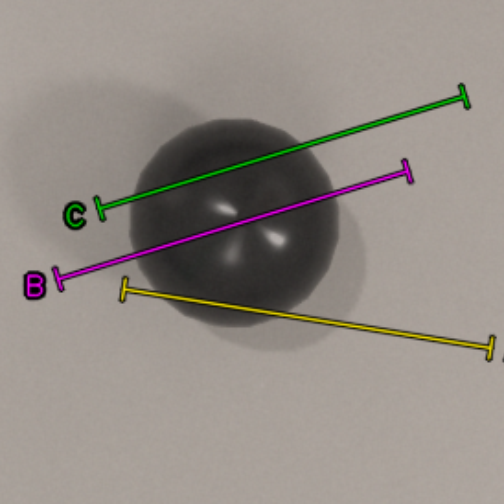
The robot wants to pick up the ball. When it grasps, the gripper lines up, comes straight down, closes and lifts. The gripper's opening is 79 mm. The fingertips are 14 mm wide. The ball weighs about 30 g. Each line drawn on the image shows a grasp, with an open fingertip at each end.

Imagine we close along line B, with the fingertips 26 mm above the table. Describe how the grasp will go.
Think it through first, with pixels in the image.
Open fingertips: (58, 279) and (407, 171)
Way in: clear.
The fingers overlap it by 20 mm from their tips.
Width at the pads: 43 mm
Once gripped, the pads press on it about 10° from head-on.
Weight: about 30 g
Center of mass: (233, 222), 1 mm horizontally from the middle of where it's gripped
The pads can hold that.
Answer: It's held firmly, and lifts cleanly.
